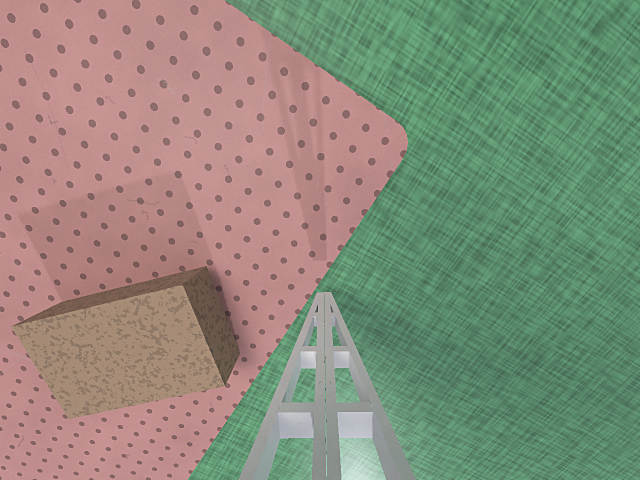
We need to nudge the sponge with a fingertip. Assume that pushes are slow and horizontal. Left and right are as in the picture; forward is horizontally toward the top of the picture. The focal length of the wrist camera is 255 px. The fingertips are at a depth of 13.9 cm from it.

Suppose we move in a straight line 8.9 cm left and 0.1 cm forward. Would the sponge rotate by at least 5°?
Yes

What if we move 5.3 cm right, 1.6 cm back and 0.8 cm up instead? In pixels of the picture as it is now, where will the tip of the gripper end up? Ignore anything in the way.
(423, 330)
